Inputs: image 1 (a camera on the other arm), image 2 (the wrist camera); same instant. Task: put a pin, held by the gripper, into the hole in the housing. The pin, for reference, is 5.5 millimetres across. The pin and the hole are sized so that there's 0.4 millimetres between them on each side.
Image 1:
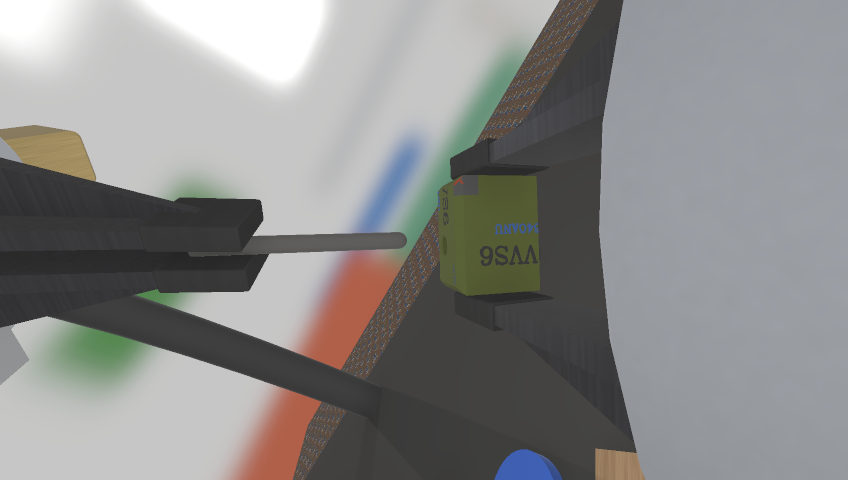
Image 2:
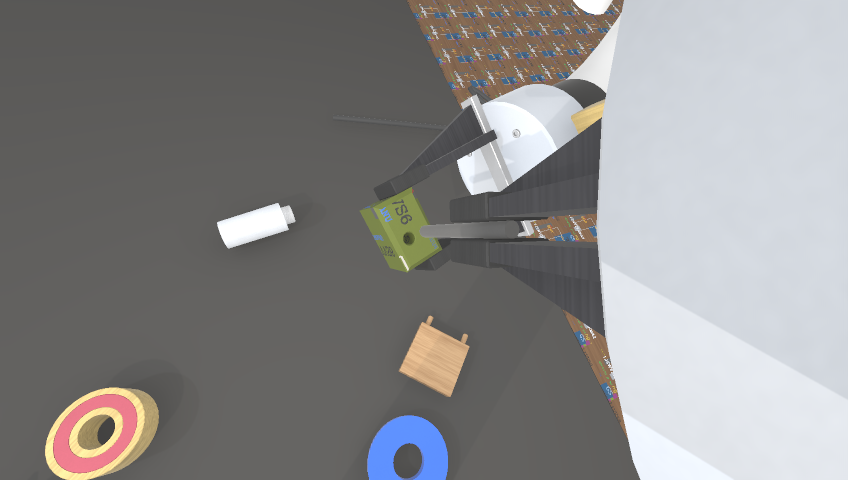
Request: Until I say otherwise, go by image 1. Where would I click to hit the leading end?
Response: [406, 240]

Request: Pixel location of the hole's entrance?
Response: [444, 246]

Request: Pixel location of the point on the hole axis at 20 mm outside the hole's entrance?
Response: [385, 248]

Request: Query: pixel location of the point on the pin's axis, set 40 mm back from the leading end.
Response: [274, 244]

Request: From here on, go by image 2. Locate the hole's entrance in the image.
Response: [409, 238]

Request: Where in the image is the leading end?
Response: [423, 231]

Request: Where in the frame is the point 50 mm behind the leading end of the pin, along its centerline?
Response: [488, 230]

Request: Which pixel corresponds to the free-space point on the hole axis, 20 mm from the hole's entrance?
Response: [427, 238]

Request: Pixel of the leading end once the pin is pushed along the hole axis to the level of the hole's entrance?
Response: [411, 231]

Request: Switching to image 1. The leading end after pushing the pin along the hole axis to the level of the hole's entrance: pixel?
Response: [445, 238]

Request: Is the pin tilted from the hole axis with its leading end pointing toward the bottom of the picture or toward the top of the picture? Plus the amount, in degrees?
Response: 0 degrees

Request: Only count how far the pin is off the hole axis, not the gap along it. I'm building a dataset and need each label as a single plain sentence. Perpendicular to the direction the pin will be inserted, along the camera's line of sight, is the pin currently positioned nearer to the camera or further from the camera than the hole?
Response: It is positioned nearer to the camera.

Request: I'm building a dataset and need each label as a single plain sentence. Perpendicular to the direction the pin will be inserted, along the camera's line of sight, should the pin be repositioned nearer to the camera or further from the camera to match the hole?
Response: It should be repositioned further from the camera.

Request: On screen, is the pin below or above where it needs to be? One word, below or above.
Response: above

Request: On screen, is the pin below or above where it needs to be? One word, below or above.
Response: above

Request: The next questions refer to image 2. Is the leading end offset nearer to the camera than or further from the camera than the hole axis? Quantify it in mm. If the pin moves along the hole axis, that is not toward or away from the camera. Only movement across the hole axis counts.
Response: further, 1 mm

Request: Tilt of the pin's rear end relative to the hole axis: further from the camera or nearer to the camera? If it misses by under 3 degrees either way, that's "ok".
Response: ok

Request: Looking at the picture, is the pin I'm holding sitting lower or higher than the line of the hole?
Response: higher

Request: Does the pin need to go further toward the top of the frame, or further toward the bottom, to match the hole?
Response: Further toward the bottom
